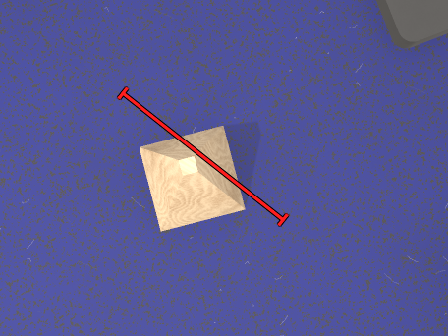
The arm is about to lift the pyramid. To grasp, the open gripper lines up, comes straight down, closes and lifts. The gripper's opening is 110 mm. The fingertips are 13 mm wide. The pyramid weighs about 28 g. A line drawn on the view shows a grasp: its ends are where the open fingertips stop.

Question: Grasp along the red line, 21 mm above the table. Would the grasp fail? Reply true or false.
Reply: true
